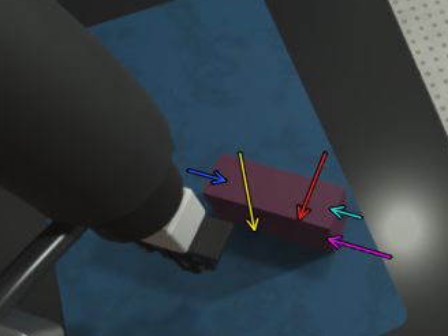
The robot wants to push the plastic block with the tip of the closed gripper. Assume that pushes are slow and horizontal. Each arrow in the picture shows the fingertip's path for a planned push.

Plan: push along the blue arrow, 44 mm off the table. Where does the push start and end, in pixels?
From (188, 170) to (224, 180)

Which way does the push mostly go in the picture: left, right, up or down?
right

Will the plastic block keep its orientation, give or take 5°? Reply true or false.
true
